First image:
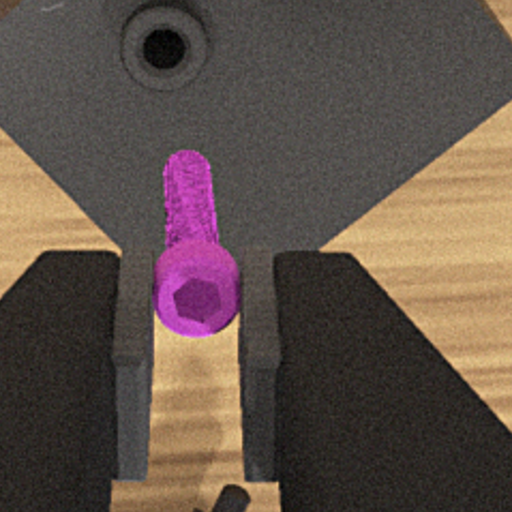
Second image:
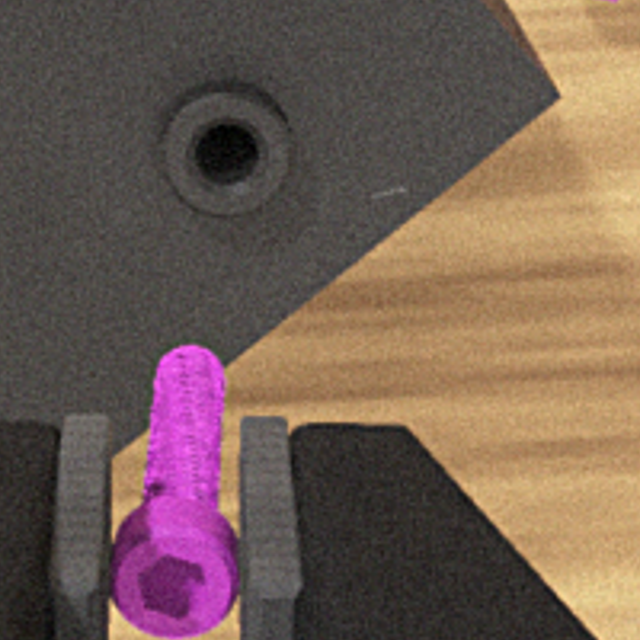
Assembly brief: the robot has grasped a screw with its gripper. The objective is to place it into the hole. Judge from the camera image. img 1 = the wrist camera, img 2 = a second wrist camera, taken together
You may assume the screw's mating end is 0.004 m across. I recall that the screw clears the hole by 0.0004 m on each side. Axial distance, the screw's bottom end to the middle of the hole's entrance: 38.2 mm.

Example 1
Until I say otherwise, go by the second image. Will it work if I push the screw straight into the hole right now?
Not yet. Tilt the screw's back end 2° right, pivoting on its tip. Shift the screw 2.9 mm right and 0.9 mm to the near side. Then guide it straight in.
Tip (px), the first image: (186, 171)
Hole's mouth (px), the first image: (163, 51)
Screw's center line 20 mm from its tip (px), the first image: (194, 271)
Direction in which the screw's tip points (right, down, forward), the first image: [-0.02, -0.40, 0.91]
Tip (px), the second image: (190, 376)
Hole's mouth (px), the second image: (227, 157)
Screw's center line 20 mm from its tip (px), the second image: (177, 539)
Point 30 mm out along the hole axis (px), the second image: (237, 307)
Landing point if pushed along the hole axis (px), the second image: (188, 170)
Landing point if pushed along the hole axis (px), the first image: (189, 42)
